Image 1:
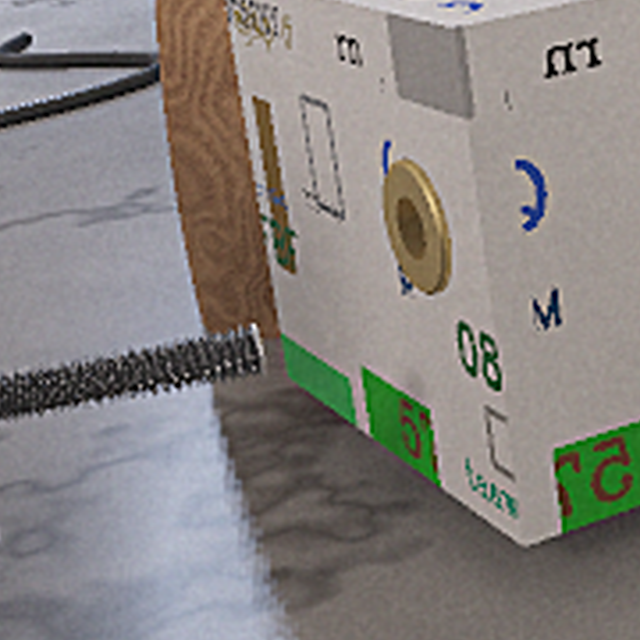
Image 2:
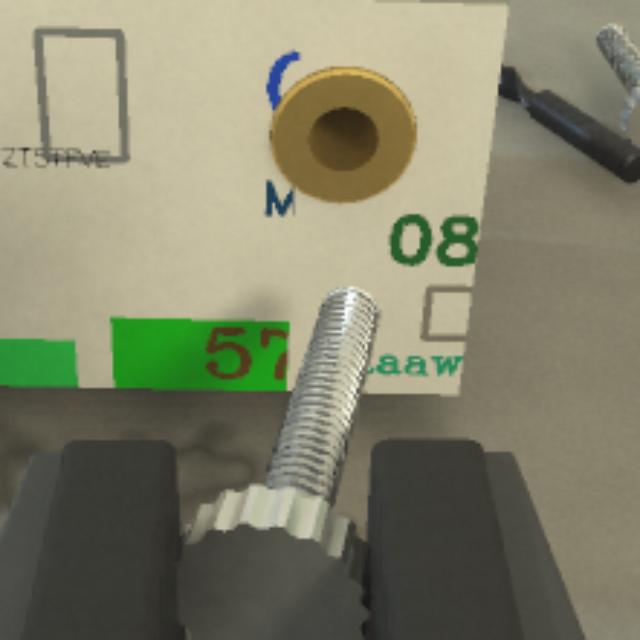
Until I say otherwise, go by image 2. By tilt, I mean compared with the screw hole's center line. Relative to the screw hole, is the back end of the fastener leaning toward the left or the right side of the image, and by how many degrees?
Toward the left side, 11 degrees

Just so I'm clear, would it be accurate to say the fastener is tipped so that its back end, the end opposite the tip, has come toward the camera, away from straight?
Yes

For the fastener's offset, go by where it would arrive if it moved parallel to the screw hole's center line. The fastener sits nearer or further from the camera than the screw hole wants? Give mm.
Further, 8.7 mm.

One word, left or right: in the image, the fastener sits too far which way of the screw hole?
left
